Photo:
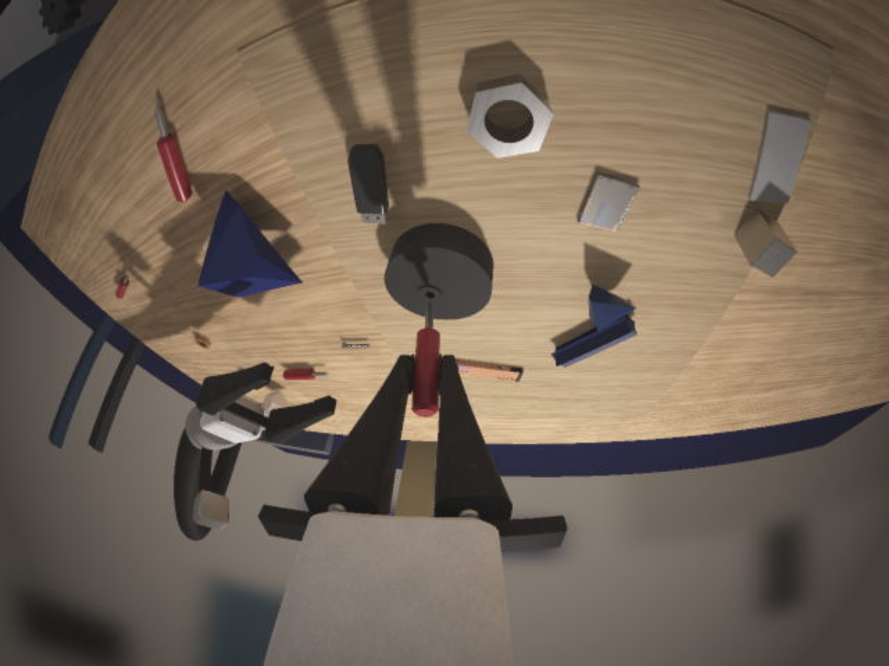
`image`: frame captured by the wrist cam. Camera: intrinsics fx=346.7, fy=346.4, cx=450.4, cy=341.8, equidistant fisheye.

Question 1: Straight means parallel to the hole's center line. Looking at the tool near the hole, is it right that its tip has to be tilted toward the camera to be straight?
Yes
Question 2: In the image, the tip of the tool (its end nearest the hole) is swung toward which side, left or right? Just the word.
left
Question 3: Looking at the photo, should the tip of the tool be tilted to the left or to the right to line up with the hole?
To the right.
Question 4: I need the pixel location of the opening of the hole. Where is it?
(429, 295)
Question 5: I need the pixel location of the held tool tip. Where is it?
(430, 300)
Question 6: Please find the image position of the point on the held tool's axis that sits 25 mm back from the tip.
(428, 332)
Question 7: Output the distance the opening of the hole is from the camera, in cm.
21.6 cm
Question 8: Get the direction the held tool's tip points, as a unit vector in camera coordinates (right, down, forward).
[0.00, -0.79, 0.61]
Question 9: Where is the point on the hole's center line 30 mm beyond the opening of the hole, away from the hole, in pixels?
(421, 335)
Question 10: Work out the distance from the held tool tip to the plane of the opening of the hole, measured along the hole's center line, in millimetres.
6
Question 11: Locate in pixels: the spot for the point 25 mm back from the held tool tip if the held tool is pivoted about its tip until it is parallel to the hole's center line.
(423, 335)
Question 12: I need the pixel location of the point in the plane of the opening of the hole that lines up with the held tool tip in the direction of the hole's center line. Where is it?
(431, 293)
